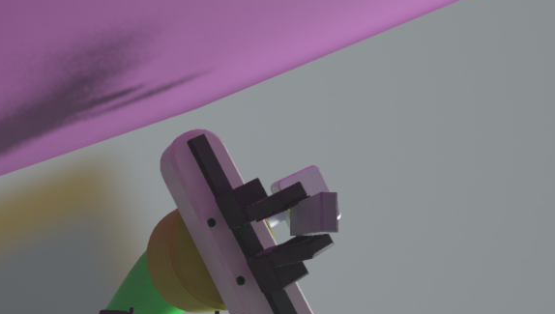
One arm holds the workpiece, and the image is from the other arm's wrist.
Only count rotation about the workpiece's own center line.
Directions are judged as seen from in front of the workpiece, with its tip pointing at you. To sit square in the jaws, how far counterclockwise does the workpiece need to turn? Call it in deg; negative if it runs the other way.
29
